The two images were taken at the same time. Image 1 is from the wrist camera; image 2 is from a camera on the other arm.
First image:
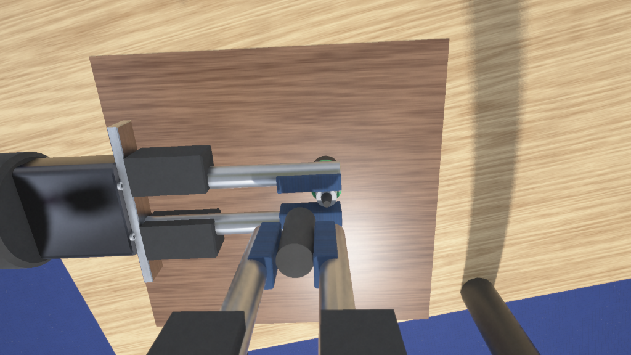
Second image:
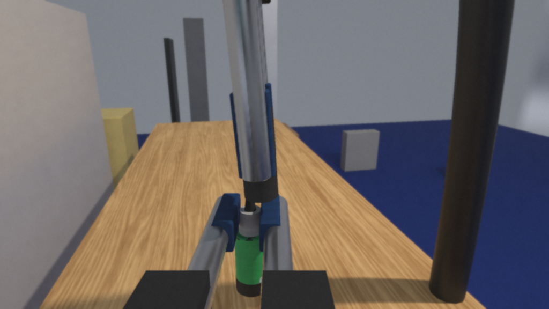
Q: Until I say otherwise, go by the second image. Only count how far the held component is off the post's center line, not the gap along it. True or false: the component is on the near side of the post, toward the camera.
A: True
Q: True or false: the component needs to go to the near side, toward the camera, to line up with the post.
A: False
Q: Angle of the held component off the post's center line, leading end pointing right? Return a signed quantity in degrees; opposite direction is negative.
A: +4
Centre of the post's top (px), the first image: (326, 204)
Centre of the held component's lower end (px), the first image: (300, 221)
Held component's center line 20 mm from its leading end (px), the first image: (298, 236)
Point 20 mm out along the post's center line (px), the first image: (327, 219)
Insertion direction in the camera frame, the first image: [0.01, -0.35, 0.94]
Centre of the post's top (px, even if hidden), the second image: (249, 194)
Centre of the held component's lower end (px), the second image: (261, 195)
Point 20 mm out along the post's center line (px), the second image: (249, 162)
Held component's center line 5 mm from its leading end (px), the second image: (260, 186)
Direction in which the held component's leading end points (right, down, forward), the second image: [0.06, 0.95, 0.31]
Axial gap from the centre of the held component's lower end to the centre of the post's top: 0.007 m
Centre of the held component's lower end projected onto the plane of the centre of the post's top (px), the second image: (261, 207)
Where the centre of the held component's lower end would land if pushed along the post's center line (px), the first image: (301, 216)
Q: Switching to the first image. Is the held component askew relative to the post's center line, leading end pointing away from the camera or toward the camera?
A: Away
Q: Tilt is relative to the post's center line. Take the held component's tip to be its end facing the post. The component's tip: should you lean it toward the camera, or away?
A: toward
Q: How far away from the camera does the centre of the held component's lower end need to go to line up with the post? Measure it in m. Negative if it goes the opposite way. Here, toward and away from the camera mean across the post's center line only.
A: -0.009
